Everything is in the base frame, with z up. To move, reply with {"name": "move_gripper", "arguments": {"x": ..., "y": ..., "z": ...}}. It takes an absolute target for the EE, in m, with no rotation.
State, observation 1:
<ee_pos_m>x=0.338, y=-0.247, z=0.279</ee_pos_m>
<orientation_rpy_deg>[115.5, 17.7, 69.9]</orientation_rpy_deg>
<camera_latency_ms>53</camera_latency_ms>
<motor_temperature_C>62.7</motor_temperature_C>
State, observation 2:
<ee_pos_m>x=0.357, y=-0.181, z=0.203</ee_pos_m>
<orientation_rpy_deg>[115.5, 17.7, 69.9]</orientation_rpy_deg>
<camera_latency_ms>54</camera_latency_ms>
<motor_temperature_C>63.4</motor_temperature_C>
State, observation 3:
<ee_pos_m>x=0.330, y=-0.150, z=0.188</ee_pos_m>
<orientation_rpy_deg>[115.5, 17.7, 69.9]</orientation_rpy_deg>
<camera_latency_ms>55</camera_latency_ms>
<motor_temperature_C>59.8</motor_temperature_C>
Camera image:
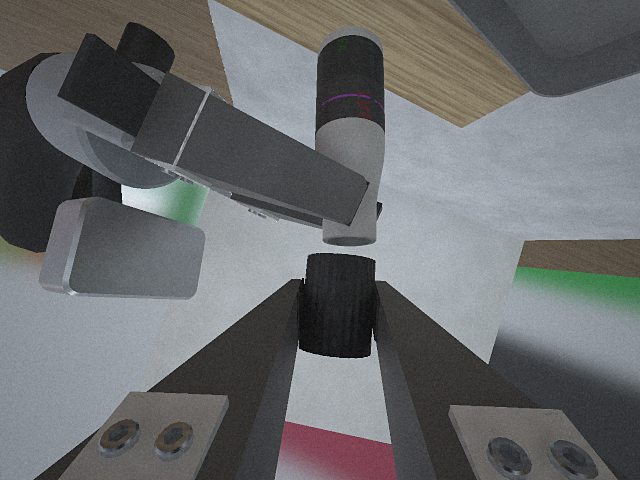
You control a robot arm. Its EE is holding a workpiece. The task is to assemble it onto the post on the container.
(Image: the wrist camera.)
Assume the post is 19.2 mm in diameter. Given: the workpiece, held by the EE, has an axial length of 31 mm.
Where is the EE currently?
x=0.330, y=-0.150, z=0.188

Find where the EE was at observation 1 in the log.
x=0.338, y=-0.247, z=0.279
